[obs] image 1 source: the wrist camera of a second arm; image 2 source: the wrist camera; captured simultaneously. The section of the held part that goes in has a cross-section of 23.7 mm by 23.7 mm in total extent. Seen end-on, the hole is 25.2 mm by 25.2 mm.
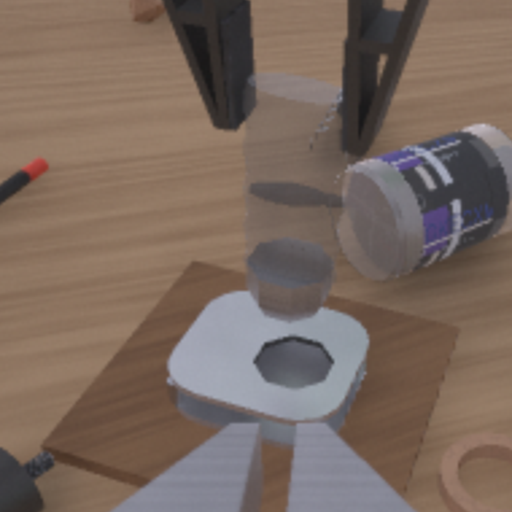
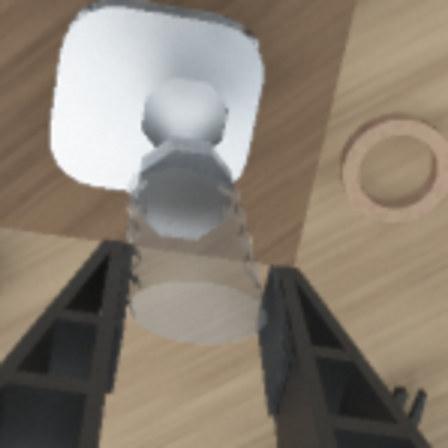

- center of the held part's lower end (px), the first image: [288, 301]
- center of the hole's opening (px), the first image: [293, 361]
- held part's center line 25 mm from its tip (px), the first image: [291, 231]
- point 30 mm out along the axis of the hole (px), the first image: [296, 289]
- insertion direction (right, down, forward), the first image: [-0.06, 0.72, 0.69]
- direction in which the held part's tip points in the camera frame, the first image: [-0.08, 0.72, 0.69]
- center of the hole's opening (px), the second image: [184, 119]
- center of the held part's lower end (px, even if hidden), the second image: [182, 172]
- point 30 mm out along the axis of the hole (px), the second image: [188, 157]
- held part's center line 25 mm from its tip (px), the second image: [187, 214]
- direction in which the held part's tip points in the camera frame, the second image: [-0.06, -0.29, 0.95]
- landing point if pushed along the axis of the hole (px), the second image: [179, 134]
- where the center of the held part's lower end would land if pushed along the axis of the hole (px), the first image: [286, 370]

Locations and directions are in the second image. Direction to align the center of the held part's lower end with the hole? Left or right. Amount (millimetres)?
1.8 mm right

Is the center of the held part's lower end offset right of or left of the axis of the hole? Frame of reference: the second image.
left

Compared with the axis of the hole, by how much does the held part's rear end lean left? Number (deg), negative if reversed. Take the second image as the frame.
-1

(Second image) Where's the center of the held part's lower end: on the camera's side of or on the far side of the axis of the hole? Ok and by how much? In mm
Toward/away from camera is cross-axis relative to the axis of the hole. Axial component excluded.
4.7 mm to the far side
